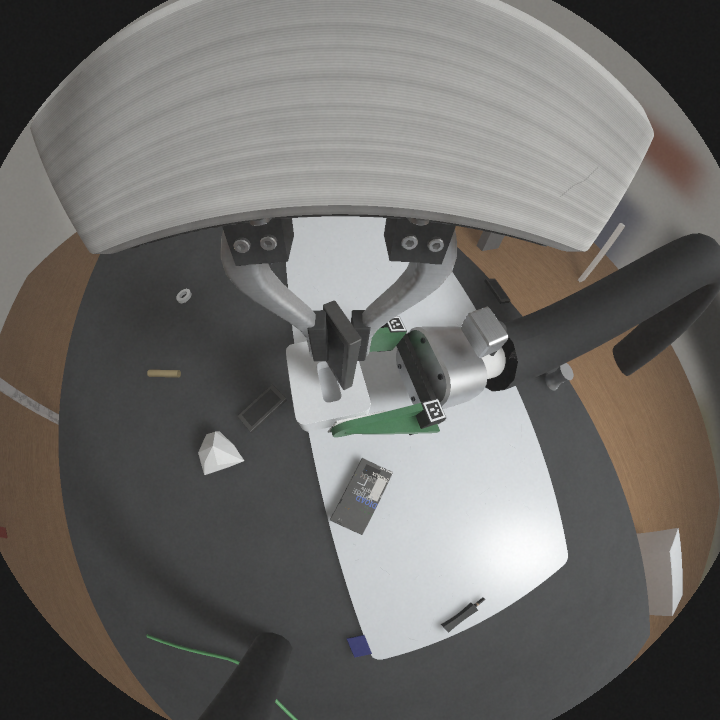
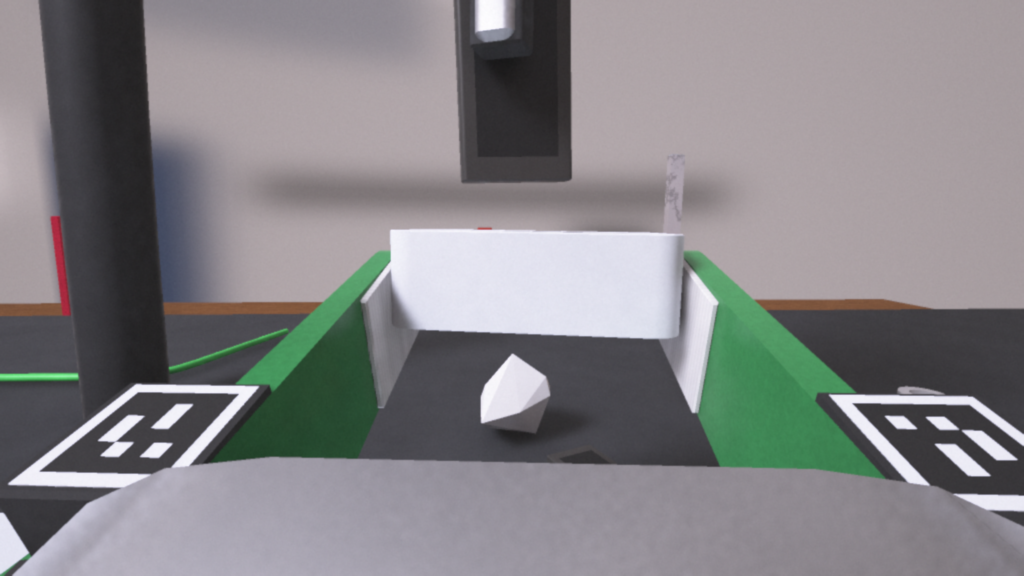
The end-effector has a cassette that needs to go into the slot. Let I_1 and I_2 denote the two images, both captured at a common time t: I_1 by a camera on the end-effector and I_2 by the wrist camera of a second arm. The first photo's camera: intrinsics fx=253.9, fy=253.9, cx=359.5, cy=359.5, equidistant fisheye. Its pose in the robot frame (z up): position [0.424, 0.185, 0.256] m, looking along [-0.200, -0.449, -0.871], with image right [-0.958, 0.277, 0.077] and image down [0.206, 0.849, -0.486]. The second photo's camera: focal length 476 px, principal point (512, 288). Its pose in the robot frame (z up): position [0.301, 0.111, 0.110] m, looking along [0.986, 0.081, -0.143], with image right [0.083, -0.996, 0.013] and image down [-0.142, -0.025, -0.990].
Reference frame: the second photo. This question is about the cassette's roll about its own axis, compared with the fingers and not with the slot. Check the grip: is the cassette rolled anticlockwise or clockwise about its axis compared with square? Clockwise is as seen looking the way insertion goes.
Anticlockwise

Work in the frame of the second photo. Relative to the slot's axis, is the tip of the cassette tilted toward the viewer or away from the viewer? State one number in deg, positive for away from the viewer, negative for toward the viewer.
1.4

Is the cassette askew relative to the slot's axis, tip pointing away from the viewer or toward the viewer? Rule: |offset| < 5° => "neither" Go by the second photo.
neither

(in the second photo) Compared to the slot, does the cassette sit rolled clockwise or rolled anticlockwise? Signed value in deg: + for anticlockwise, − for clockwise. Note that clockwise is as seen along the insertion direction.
16.8

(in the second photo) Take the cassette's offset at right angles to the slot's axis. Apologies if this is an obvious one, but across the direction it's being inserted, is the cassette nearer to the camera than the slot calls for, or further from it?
nearer

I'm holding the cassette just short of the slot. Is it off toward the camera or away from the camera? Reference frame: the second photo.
It's off toward the camera.

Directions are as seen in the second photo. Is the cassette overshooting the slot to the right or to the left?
left
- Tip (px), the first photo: (338, 372)
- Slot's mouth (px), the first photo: (328, 380)
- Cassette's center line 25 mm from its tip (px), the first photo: (339, 352)
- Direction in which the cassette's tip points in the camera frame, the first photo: [-0.10, 0.46, 0.88]
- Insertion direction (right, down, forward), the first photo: [-0.06, 0.48, 0.87]
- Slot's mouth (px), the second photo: (521, 231)
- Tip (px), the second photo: (516, 181)
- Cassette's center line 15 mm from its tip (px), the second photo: (514, 110)
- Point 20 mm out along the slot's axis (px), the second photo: (522, 144)
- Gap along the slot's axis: 11 mm
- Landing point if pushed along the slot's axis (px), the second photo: (515, 231)
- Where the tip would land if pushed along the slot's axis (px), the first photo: (338, 379)

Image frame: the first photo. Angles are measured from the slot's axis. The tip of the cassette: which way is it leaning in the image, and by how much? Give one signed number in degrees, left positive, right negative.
1.9°

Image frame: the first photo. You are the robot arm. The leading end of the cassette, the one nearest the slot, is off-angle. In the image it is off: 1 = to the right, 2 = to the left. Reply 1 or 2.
2
